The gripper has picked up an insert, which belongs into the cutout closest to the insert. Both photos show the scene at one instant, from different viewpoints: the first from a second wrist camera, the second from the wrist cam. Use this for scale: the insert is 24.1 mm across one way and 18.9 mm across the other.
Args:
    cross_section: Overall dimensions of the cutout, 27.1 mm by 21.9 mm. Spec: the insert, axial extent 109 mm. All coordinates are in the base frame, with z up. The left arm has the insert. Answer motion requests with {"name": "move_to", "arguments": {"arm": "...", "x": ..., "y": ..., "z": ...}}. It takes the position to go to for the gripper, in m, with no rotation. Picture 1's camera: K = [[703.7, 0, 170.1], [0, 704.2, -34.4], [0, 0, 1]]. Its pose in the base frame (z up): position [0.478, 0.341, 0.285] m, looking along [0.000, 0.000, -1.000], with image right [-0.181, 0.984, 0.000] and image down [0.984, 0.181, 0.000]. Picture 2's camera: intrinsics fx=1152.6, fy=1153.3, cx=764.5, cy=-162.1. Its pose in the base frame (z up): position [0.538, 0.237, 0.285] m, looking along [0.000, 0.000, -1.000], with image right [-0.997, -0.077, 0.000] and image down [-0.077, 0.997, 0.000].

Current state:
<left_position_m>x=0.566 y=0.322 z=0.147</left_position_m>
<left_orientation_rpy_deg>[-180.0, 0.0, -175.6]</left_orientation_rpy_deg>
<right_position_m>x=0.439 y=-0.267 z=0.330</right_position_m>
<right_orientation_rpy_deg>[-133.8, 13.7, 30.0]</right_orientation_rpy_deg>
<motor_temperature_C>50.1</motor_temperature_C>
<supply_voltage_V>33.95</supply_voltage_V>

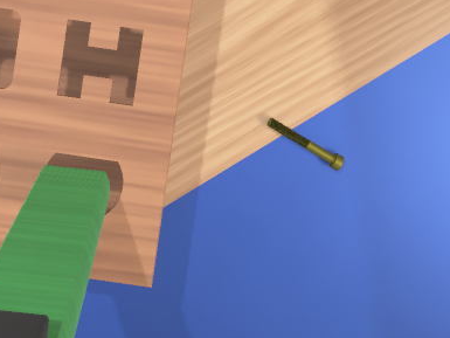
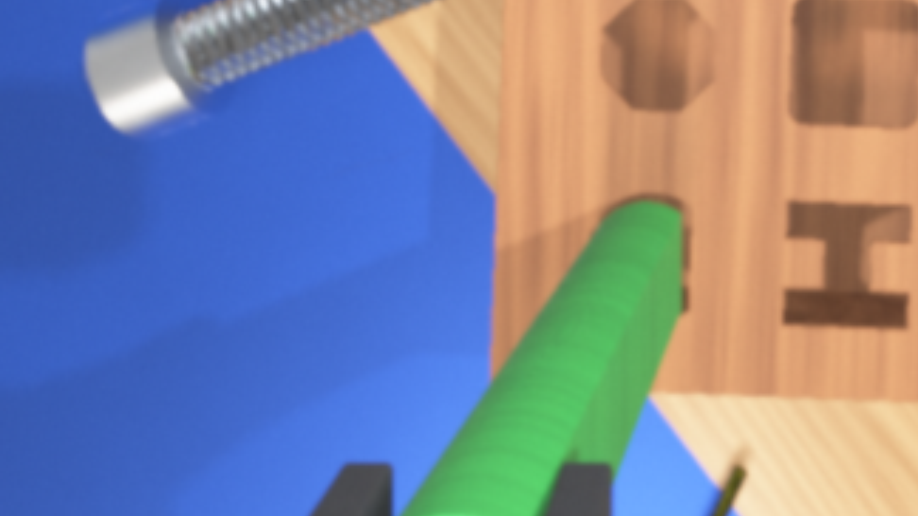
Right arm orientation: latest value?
[-133.8, 13.7, 30.0]
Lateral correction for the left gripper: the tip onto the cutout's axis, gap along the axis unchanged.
{"name": "move_to", "arguments": {"arm": "left", "x": 0.566, "y": 0.324, "z": 0.147}}
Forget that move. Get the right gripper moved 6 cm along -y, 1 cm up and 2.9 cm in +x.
{"name": "move_to", "arguments": {"arm": "right", "x": 0.468, "y": -0.327, "z": 0.340}}
